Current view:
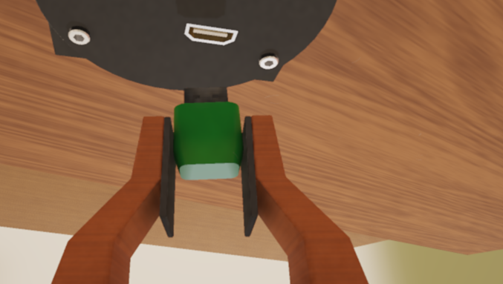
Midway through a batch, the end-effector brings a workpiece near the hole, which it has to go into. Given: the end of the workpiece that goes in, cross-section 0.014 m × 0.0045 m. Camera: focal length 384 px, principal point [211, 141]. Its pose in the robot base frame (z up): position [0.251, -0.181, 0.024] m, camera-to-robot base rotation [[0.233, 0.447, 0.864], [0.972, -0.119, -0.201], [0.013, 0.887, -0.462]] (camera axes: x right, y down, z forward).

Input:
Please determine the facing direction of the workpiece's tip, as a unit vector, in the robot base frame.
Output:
[0.14, -0.07, -0.99]

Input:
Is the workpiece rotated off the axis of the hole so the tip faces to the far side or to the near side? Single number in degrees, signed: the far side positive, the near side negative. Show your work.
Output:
Tip at [205, 91]
30 mm back along its center line: [209, 168]
If it were straight, that would be at [206, 175]
The difference has a component of 5.9 px to the near side
At about 1.34 px/mm, that's 5.9 / 1.34 = 4.4 mm
Its tail end leans asin(4.4 / 30) = 8° that way, so its tip points to the far side
Answer: +8

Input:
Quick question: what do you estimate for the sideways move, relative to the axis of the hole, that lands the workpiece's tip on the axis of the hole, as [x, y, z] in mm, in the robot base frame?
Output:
[-9.3, 4.1, 0.0]

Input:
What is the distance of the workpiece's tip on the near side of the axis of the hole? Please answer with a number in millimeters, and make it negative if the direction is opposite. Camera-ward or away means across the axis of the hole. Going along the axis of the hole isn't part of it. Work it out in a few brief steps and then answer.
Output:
Tip at [205, 91], hole at [210, 35]
Gap along the axis ≈ 15.4 mm
Pushed straight in, it lands at [205, 55]
Its miss has a component of 20.1 px to the far side
Scale that way ≈ 2.02 px/mm
Offset = 20.1 / 2.02 = 10.0 mm
Answer: -10.0

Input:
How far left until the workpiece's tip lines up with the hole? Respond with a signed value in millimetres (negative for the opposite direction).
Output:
-1.8

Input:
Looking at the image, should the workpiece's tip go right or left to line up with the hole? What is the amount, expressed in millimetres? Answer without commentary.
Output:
1.8 mm right

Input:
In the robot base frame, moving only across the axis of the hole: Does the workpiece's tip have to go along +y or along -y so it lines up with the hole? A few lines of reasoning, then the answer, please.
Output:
Move right ≈ 1.8 mm, along [0.23, 0.97, 0.00]
Move to the far side ≈ -10.0 mm, along [0.97, -0.23, 0.00]
y: 1.8 × 0.97 + -10.0 × -0.23 = 4.0 mm
Answer: +y

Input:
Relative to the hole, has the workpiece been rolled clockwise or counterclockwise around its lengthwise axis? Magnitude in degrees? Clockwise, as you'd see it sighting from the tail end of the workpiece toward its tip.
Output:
12 degrees counterclockwise

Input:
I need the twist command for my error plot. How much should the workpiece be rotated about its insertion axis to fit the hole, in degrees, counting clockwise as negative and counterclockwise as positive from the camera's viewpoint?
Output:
-12°

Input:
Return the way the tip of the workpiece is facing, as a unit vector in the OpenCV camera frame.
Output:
[-0.04, -0.81, 0.59]

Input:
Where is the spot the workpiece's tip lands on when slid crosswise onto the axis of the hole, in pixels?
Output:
[211, 72]
